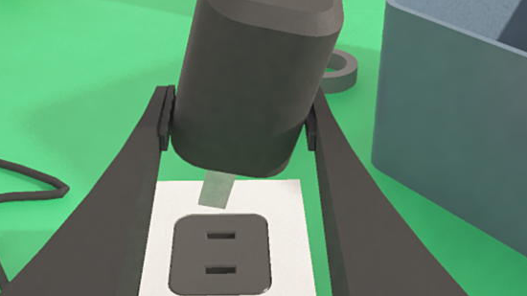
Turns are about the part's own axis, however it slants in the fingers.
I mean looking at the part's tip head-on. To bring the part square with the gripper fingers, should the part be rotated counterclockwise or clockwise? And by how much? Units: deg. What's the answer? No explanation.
clockwise, 1.6°
